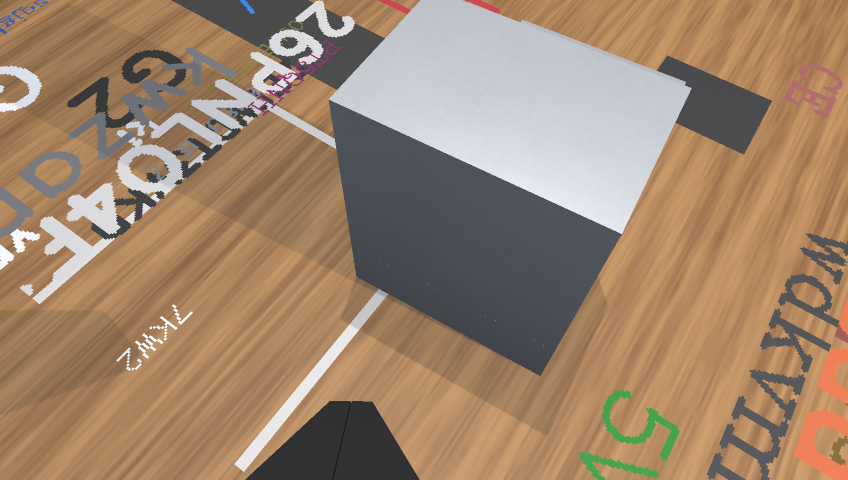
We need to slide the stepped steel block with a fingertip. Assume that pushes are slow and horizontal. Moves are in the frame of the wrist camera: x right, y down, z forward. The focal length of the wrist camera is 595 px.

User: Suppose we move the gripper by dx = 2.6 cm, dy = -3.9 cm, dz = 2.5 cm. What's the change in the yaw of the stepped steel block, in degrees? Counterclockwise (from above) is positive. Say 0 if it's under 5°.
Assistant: 0
